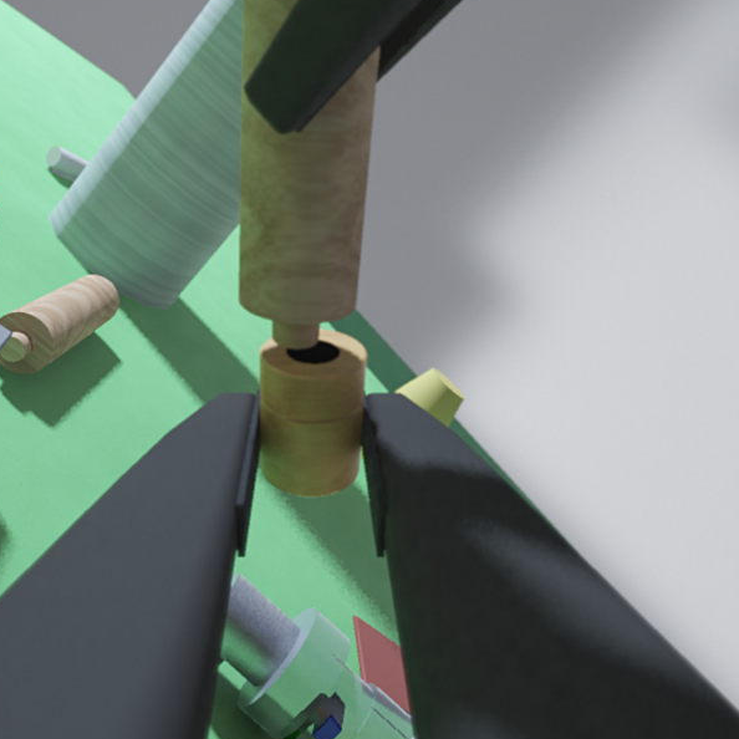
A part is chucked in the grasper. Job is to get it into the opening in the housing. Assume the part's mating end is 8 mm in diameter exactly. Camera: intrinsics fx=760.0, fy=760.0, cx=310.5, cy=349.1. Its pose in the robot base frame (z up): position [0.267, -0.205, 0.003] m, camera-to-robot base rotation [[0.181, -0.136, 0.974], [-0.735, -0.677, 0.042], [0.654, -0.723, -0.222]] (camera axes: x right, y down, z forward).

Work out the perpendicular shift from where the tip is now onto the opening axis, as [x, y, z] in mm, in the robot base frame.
[-0.4, -2.7, 1.8]

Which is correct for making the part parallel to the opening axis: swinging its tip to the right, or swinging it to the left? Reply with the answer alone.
right

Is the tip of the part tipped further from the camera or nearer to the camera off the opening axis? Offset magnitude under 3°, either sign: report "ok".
ok

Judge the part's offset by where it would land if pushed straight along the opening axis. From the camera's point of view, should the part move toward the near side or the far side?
Toward the near side.

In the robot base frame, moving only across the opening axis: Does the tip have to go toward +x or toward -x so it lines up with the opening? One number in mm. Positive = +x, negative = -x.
0

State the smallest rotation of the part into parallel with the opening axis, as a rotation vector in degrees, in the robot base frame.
[-1, -2, 1]

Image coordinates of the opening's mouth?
[313, 351]

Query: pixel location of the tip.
[295, 338]

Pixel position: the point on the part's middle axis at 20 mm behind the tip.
[301, 223]

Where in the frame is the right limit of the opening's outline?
[340, 351]

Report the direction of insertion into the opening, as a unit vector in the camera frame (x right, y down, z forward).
[-0.02, 0.89, 0.46]

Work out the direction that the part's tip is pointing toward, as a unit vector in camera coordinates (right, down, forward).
[-0.06, 0.90, 0.44]

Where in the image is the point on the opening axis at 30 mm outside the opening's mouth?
[318, 173]

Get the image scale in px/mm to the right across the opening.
6.0

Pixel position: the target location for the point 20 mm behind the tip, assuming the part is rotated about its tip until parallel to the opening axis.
[297, 224]

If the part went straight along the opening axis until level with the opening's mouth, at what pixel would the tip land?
[295, 347]
